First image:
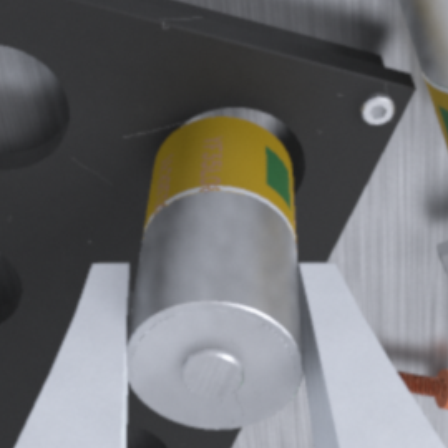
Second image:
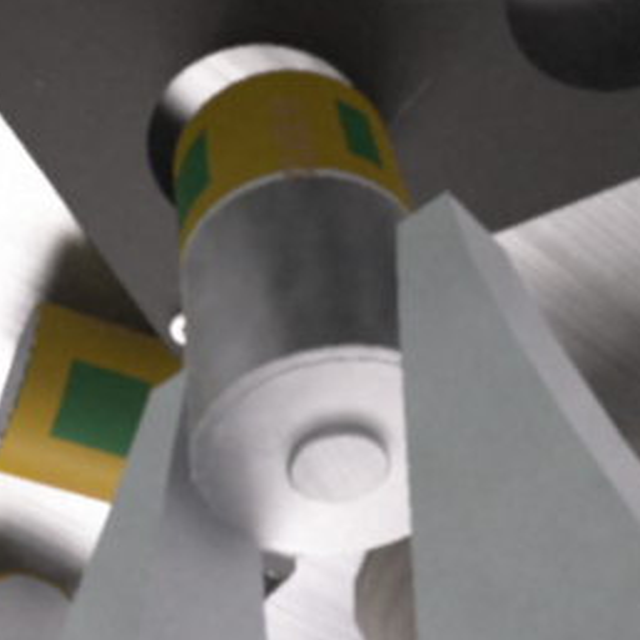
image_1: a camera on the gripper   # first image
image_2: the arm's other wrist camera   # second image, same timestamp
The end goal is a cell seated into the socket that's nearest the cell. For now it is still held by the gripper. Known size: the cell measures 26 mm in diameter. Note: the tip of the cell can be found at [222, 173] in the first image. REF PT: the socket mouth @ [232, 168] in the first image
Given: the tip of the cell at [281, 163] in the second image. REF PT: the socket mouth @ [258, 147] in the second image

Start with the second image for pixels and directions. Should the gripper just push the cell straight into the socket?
No. Tilt the cell's tail end 4 degrees left, pivoting on its tip. Move the cell 2.7 mm left. Then guide it straight in.
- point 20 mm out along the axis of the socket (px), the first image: [236, 235]
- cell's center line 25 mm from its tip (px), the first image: [218, 259]
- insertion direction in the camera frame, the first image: [0.03, -0.57, 0.82]
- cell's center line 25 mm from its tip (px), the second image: [304, 288]
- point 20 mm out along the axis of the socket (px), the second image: [261, 242]
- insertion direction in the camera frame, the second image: [0.03, -0.62, 0.78]
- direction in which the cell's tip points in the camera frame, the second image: [-0.03, -0.61, 0.79]
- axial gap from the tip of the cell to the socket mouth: 4.1 mm
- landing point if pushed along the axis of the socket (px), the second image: [280, 146]
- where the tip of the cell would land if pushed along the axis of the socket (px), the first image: [222, 161]

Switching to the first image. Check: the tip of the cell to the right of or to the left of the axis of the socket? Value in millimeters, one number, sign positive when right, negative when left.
-2.0

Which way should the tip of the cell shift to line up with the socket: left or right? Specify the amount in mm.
2.0 mm right

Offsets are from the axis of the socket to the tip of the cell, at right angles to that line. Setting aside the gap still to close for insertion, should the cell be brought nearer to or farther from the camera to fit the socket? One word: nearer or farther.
farther
